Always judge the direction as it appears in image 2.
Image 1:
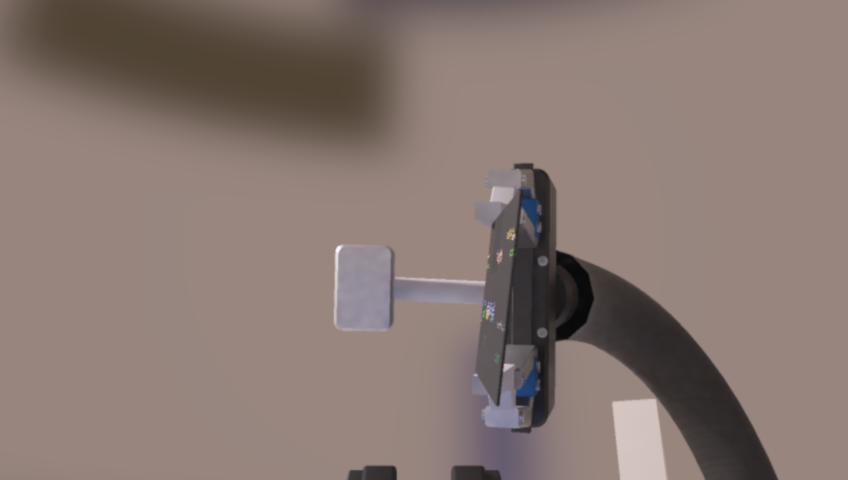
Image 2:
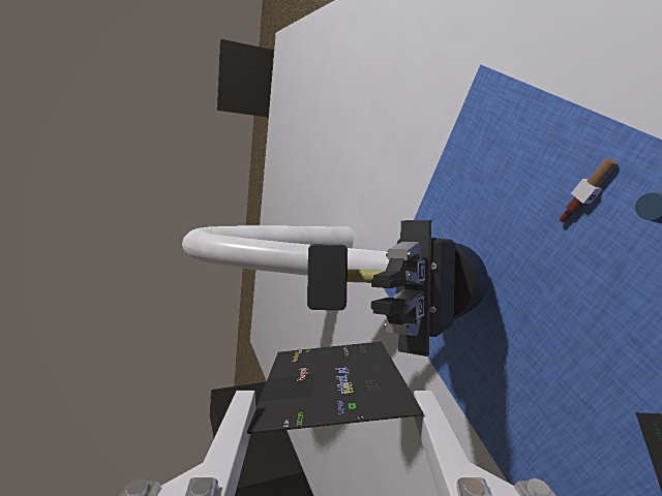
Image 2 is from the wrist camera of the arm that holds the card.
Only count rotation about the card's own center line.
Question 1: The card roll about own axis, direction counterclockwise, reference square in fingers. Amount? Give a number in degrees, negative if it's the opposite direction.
6

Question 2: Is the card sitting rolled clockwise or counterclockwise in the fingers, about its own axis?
Counterclockwise

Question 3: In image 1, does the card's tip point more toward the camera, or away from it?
Toward
